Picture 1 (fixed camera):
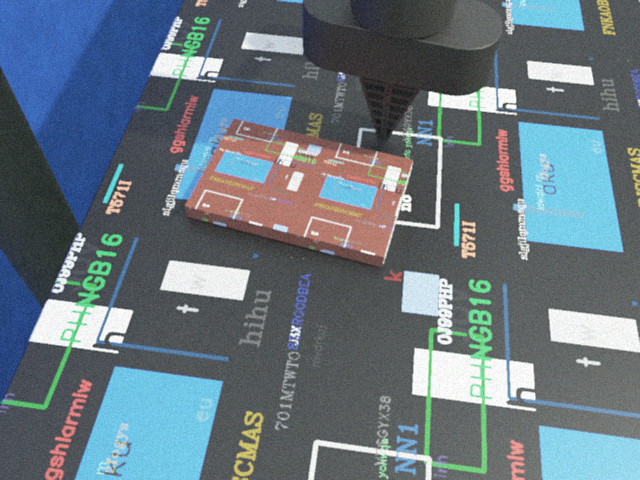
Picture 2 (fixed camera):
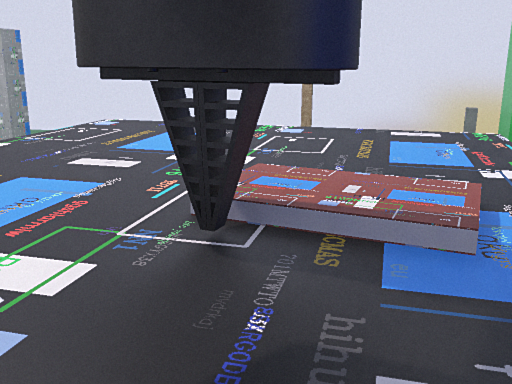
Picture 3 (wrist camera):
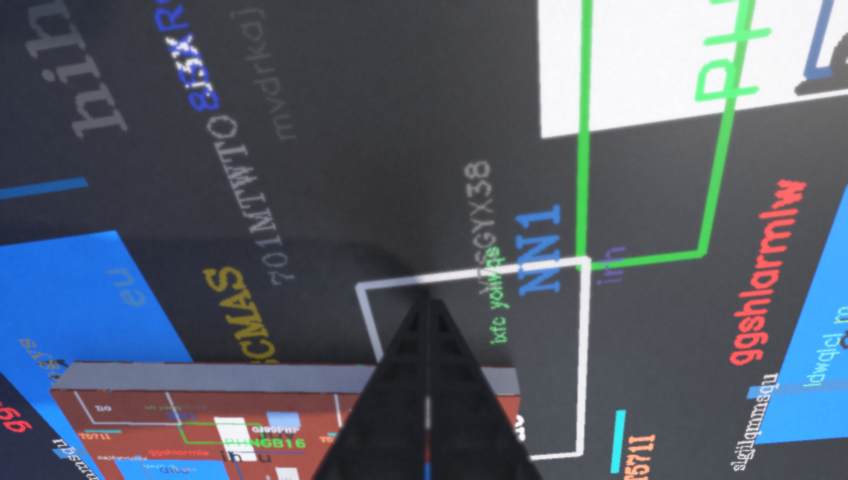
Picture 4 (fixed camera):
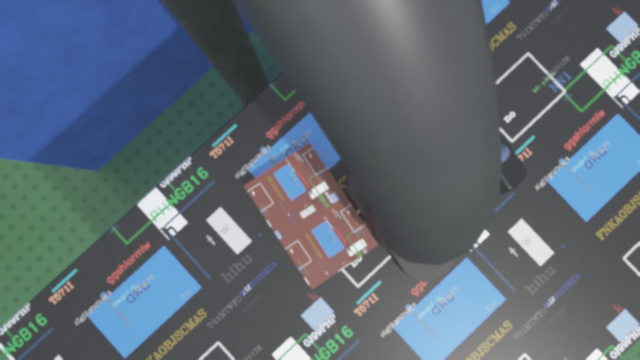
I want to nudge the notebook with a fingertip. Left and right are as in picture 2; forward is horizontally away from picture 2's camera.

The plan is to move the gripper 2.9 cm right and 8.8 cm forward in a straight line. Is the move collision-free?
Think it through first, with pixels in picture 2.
Path of the gripper's tip: [212, 227] to [267, 185]
Height above the table: 0.5 cm to 0.5 cm
After 2.1 cm, a finger hits the notebook at [237, 199].
Answer: No.
